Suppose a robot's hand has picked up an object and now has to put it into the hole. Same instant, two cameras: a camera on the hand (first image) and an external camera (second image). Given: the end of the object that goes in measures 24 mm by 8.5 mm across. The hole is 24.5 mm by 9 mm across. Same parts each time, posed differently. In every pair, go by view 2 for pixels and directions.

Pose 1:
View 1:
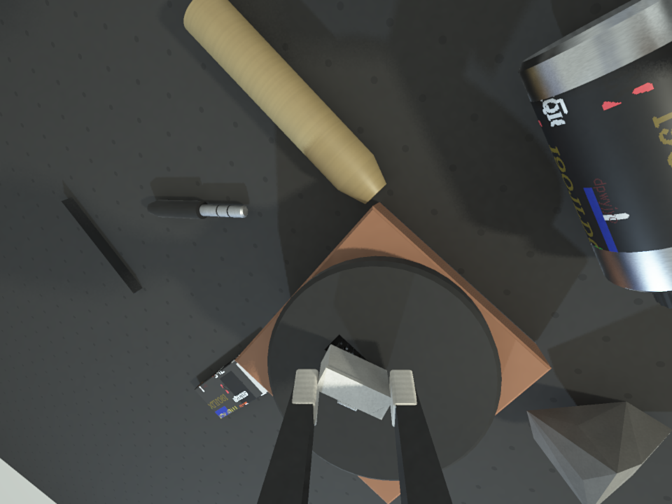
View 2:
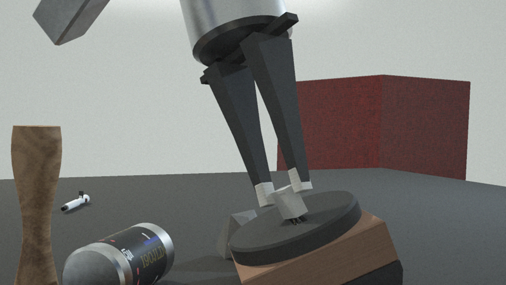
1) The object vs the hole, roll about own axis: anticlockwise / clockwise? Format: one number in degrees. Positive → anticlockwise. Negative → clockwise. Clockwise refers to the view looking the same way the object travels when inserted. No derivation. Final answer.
15

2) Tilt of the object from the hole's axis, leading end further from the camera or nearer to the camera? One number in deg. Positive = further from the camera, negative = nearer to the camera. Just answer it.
-8

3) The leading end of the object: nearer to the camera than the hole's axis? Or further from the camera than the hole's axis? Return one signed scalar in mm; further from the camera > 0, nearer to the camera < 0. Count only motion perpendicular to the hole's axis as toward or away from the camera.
0.1

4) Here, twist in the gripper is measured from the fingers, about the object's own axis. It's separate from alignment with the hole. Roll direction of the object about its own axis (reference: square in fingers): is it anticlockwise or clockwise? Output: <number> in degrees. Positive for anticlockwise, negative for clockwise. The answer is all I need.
-26

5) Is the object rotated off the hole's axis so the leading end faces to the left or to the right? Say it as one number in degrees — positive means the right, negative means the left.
5

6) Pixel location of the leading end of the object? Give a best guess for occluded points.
(295, 215)

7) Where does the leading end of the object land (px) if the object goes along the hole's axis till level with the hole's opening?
(297, 219)

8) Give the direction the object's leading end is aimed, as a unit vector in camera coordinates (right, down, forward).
[0.45, 0.89, -0.04]

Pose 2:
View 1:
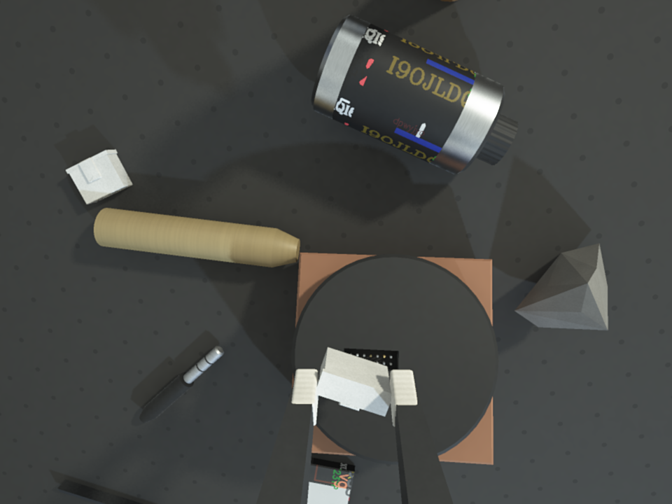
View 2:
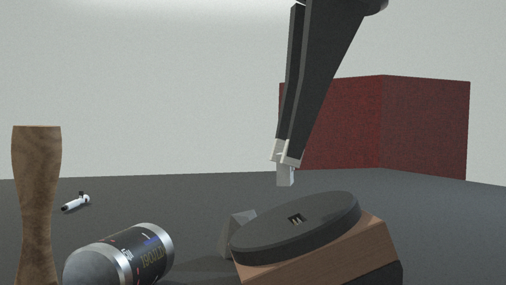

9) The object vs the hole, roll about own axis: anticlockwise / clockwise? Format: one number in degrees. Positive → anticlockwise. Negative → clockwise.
-17

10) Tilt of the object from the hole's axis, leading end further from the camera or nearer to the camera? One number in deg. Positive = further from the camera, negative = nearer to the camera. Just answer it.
-5

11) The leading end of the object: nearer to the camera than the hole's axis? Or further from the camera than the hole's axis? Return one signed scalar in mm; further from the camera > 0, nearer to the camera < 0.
-6.9

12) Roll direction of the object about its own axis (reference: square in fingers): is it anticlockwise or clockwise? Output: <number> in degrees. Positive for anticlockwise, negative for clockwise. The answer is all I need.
-19

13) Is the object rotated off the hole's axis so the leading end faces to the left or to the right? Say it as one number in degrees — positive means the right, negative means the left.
-21

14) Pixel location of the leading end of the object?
(285, 184)

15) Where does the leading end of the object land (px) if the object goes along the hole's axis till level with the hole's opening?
(299, 221)

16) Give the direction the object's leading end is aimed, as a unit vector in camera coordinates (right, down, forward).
[0.01, 1.00, 0.03]

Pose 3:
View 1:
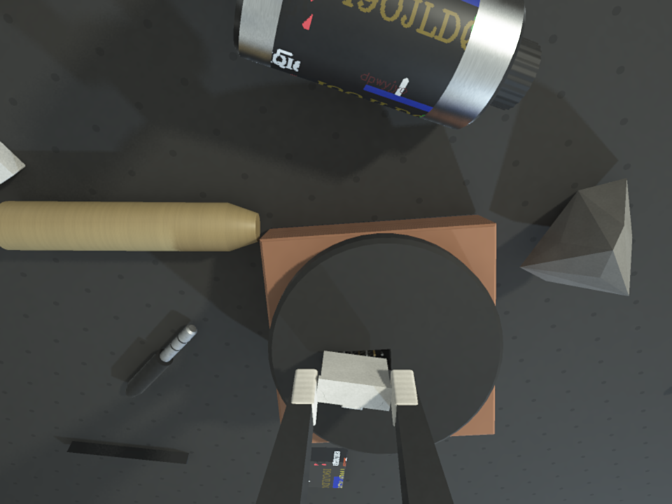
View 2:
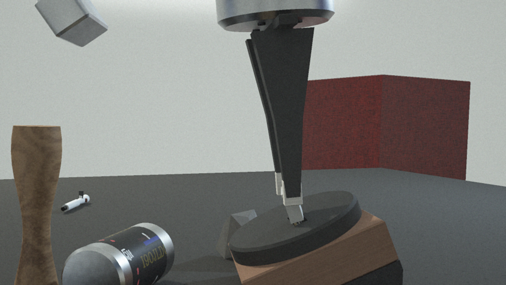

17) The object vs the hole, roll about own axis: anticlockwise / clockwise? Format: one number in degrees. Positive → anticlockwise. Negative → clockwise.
-11

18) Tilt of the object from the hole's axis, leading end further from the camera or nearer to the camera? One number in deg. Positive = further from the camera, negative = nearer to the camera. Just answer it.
0

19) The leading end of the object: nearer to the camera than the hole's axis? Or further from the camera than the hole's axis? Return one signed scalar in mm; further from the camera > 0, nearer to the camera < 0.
-2.3

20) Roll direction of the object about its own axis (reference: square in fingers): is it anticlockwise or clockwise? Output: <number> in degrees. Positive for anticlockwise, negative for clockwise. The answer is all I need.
-8

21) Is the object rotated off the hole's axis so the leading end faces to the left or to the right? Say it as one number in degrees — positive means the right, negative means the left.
-3

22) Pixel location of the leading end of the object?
(296, 217)

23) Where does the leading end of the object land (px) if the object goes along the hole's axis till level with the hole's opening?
(297, 219)

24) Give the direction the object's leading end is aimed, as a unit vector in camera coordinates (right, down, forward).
[0.31, 0.94, 0.11]

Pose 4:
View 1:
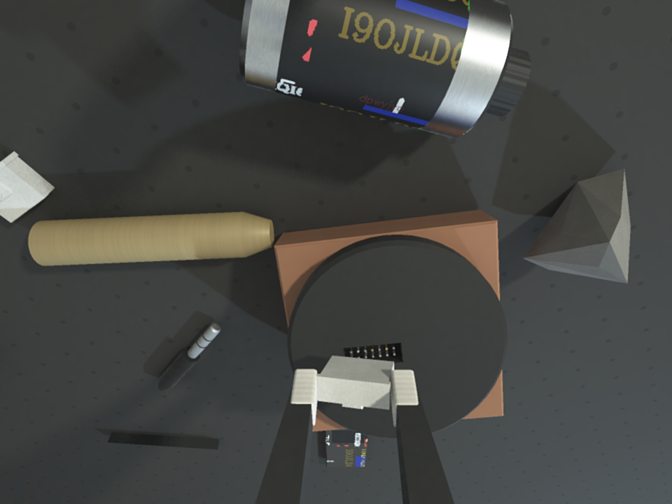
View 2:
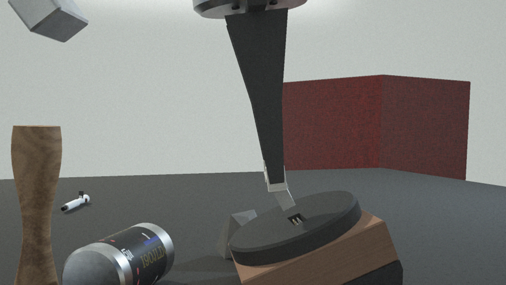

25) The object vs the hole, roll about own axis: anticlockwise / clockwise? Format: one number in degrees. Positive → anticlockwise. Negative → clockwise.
-7

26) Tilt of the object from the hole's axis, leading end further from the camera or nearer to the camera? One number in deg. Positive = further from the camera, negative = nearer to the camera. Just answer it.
12

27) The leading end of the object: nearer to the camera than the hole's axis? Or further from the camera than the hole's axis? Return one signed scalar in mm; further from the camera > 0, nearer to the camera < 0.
-4.5

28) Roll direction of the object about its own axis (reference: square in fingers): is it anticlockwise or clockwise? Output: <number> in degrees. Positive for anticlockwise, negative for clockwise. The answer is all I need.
-1

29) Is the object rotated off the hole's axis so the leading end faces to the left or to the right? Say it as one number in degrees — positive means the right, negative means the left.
7

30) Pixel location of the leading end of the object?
(286, 201)

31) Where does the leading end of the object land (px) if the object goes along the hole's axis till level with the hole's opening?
(294, 222)

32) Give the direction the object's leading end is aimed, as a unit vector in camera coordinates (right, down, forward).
[0.46, 0.84, 0.30]

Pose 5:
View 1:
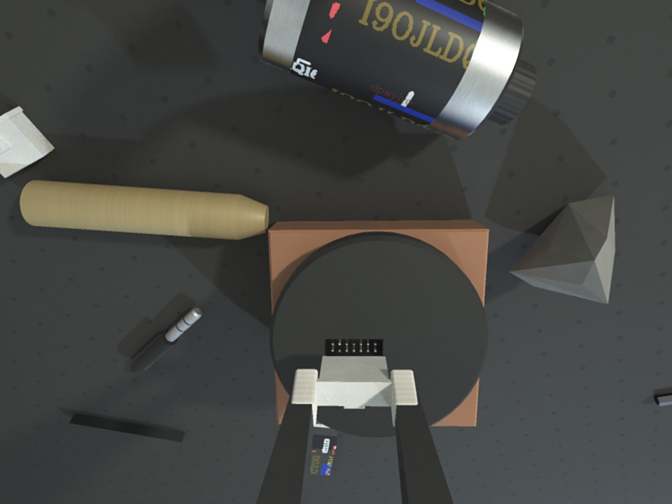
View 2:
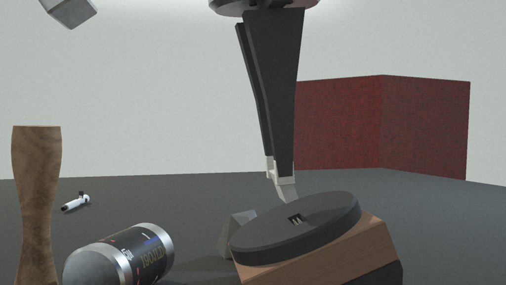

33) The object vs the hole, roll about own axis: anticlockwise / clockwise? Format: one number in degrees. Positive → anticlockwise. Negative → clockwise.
0

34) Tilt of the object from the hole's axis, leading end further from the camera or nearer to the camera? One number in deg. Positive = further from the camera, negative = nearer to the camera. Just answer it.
0

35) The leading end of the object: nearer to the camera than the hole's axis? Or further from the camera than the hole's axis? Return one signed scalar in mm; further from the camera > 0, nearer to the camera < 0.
0.0

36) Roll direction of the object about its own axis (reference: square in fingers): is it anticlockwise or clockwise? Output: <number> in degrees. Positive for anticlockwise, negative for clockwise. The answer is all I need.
0

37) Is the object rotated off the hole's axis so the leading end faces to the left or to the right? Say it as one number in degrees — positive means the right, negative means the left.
0

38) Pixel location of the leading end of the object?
(289, 198)

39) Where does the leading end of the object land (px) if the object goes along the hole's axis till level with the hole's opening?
(297, 219)

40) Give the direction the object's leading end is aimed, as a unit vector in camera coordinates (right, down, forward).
[0.36, 0.93, 0.10]

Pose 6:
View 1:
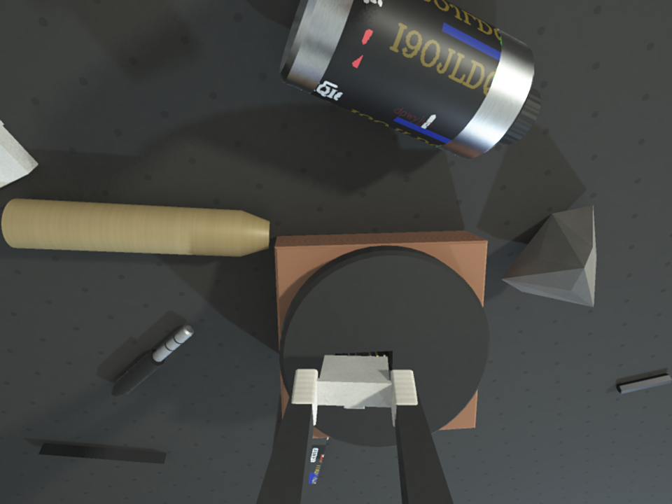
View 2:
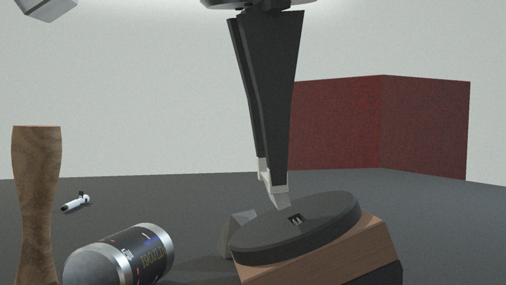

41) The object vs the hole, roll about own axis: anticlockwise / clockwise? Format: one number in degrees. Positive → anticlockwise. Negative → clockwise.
0

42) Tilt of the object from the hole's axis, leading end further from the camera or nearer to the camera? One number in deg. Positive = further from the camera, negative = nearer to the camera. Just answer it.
9

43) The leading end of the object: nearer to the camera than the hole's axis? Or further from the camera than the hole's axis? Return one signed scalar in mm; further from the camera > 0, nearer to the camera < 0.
-6.4

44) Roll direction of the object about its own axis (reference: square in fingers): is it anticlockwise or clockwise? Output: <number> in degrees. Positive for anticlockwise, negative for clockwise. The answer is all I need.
0

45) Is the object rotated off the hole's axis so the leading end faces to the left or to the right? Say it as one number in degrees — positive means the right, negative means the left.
-2

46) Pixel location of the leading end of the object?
(280, 202)

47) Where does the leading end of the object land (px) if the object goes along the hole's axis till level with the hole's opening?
(289, 224)

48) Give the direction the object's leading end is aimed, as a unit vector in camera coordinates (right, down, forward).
[0.33, 0.91, 0.26]
